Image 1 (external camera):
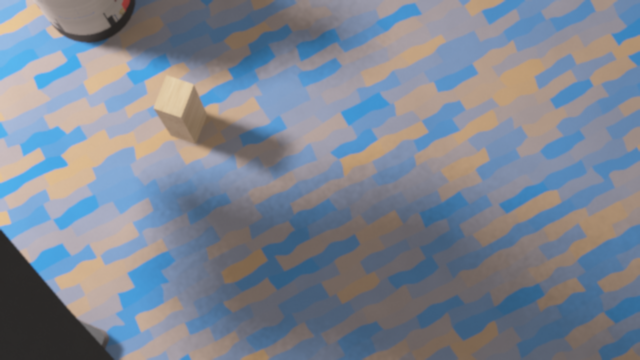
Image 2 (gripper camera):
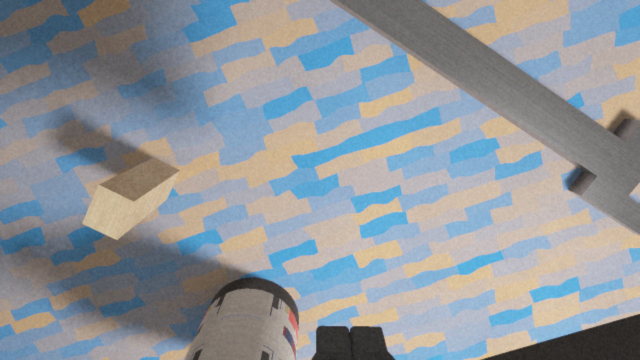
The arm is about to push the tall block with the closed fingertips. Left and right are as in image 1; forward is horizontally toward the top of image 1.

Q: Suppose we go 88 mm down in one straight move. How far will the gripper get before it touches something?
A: All the way
